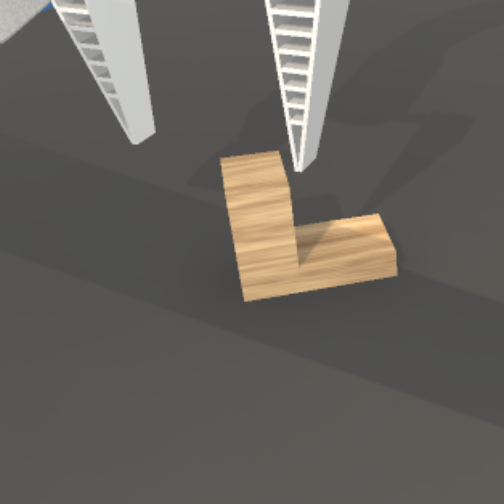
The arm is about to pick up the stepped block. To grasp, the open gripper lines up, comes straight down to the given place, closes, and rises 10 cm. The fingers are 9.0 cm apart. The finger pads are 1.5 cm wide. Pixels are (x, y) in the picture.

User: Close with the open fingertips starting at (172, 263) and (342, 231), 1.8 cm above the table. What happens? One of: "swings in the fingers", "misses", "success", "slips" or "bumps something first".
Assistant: success
